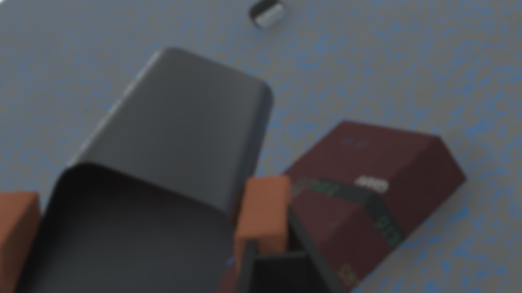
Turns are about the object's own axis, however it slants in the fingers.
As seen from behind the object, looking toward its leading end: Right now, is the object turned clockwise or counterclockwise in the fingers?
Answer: clockwise

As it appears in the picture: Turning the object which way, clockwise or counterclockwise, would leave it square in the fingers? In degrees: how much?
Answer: 25 degrees counterclockwise

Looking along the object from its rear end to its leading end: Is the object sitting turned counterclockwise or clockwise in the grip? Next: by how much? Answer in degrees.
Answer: 25 degrees clockwise

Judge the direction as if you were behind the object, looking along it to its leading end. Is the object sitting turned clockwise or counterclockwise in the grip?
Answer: clockwise
